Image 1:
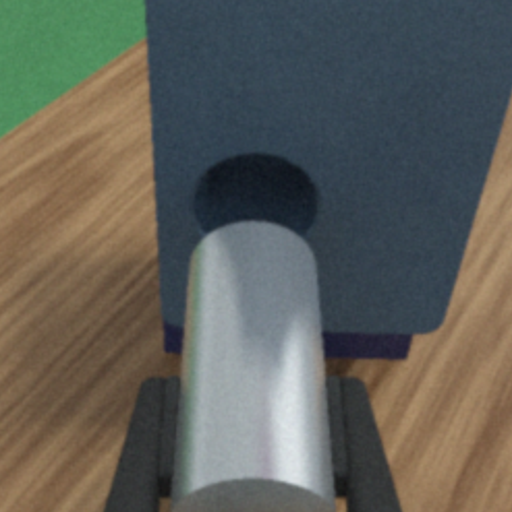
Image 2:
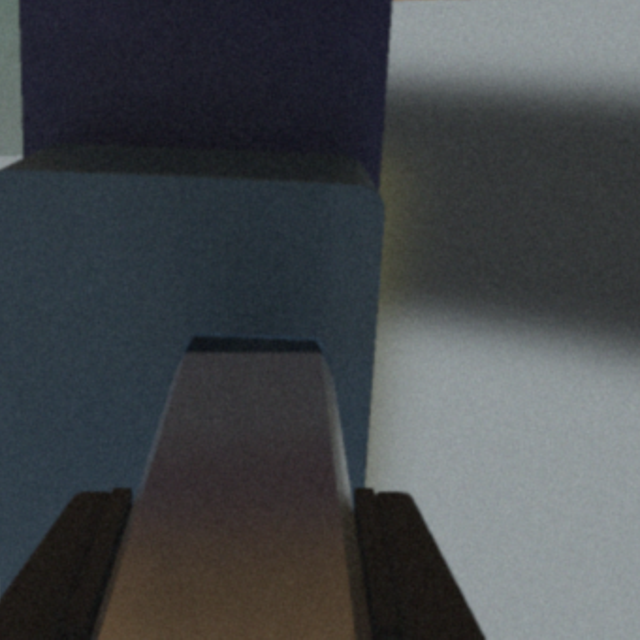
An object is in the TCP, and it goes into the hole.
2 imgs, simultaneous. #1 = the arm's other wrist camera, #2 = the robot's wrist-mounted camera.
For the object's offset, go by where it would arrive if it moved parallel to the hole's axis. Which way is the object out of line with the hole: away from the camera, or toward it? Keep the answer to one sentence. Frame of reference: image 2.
It is out of line toward the camera.

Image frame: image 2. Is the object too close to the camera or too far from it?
Too close

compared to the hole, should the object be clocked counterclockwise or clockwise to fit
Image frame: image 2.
clockwise

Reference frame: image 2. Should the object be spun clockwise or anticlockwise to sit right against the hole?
clockwise

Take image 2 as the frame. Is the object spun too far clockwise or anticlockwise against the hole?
anticlockwise
